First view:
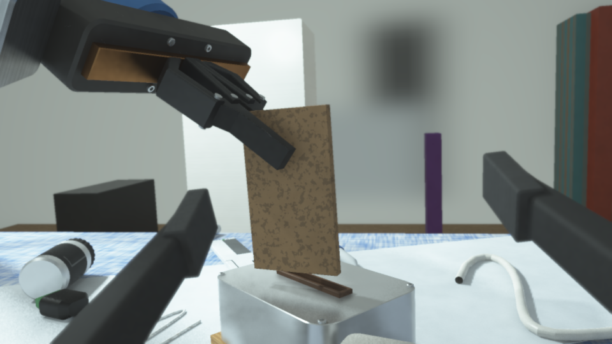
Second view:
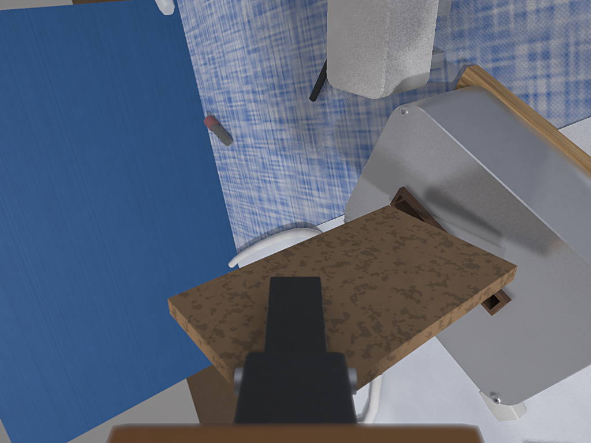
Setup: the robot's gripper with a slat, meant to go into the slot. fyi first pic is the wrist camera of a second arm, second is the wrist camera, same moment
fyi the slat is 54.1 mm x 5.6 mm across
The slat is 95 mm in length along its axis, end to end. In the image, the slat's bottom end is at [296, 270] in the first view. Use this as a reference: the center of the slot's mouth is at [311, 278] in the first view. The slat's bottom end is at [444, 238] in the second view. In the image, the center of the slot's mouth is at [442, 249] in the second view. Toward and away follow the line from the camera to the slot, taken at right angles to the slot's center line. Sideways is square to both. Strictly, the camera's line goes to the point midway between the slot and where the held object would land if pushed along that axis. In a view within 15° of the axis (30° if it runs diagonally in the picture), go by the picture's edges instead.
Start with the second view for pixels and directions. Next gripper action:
Swing the slat's back end 2.0° further from the camera, pivoting on its tip. Turn it 25.0° clockwise, as seen from its back end. Move the slat 3 mm toward the bottom of the picture and 11 mm further from the camera. Then guide it straight in.
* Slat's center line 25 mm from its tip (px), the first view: [292, 229]
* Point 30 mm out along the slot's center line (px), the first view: [309, 229]
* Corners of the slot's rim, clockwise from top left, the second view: [399, 194], [500, 301], [490, 310], [393, 204]
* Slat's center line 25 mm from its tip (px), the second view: [399, 262]
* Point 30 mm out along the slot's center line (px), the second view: [389, 279]
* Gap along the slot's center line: 7 mm
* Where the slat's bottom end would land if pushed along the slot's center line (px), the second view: [457, 231]
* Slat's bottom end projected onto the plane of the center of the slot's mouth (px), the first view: [296, 282]
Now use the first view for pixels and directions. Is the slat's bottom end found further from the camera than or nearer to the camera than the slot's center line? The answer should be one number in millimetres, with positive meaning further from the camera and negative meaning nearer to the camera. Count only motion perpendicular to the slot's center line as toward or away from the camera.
-7
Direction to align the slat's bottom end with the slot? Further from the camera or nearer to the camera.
Further
